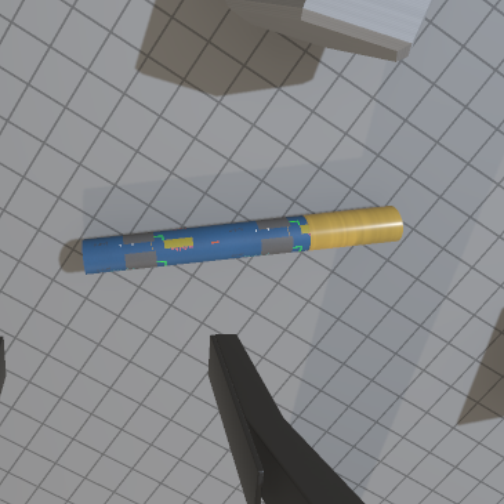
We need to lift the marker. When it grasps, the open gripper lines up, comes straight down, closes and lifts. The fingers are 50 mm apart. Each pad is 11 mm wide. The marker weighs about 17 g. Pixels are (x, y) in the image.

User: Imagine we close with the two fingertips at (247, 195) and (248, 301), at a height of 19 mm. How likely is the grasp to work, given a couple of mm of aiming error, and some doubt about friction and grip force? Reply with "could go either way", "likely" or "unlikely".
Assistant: unlikely
